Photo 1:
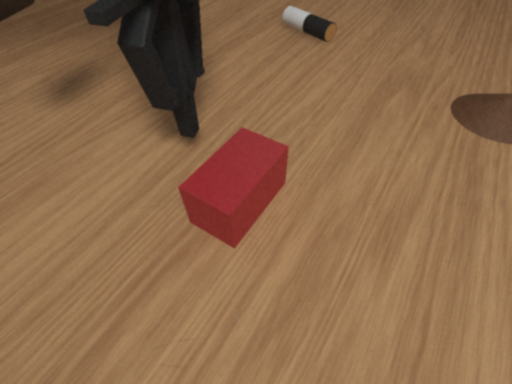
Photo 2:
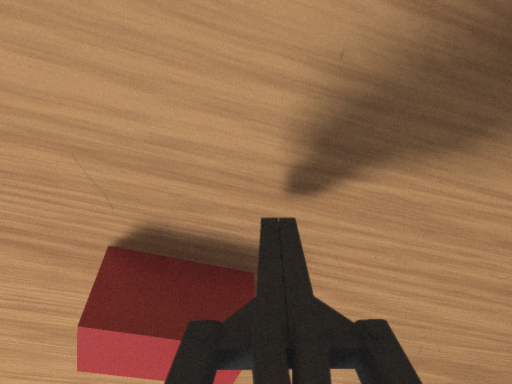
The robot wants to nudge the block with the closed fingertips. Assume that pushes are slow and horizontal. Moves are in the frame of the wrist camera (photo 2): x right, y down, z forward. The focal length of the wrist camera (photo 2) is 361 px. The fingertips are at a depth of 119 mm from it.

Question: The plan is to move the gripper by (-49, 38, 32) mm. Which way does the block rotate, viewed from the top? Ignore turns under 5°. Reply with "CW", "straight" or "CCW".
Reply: CCW
